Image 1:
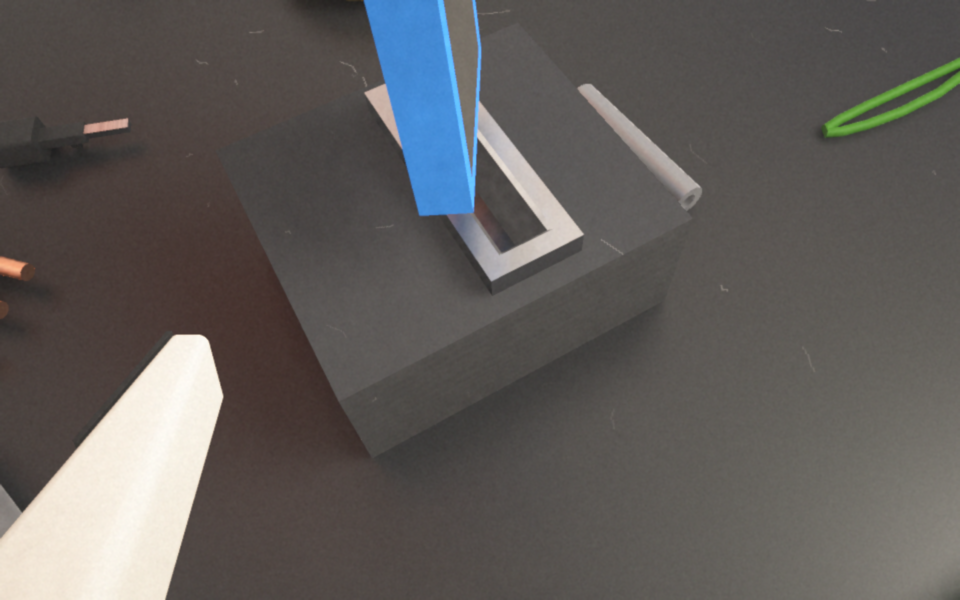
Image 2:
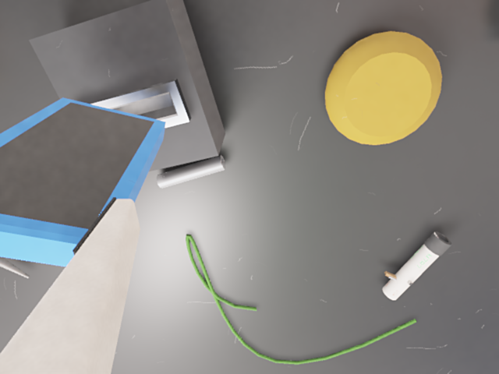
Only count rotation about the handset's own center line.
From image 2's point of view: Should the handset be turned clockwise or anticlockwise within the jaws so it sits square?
anticlockwise

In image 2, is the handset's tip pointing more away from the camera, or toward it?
away

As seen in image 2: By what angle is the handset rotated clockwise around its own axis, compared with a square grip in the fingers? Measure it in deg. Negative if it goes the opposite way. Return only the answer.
17.3

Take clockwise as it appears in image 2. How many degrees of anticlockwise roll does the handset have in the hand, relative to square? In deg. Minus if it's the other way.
-17.3

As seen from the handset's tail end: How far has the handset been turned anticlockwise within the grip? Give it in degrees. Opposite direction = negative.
-17.3
